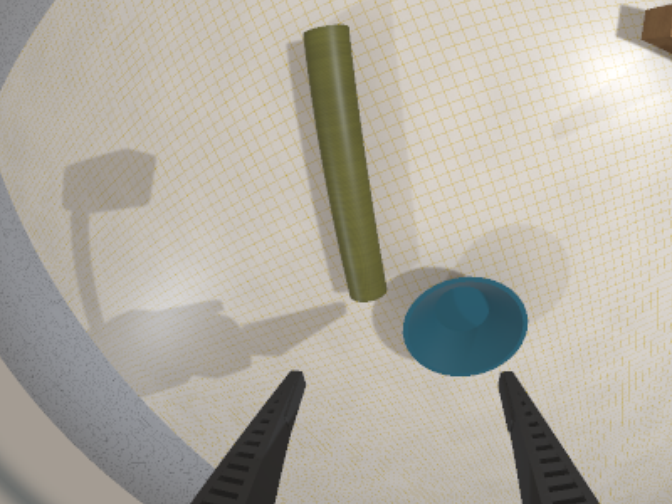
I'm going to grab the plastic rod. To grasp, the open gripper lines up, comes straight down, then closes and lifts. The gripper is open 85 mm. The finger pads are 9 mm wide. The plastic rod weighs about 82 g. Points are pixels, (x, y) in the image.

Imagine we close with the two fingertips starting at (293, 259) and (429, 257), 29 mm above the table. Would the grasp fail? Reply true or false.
true
